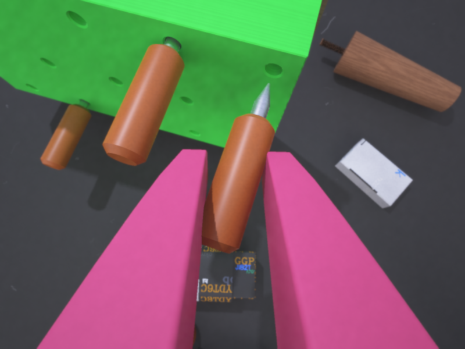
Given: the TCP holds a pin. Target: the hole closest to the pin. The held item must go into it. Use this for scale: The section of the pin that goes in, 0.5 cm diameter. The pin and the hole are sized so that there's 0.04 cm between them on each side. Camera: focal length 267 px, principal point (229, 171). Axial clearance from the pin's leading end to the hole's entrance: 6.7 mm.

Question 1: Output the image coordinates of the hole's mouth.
(273, 71)
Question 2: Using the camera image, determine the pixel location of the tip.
(268, 83)
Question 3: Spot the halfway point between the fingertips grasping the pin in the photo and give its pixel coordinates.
(235, 164)
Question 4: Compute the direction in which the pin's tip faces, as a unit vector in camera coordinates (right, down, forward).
[0.32, -0.92, 0.24]
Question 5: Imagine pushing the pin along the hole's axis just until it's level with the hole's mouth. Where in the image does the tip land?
(273, 66)
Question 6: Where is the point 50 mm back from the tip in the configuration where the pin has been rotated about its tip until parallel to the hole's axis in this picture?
(222, 242)
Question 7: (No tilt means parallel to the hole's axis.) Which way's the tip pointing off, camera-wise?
Toward the camera.
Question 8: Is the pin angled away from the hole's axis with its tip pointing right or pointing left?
right
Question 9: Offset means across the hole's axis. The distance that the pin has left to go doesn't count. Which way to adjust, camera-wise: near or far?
Far.
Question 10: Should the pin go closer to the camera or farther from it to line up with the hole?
Farther
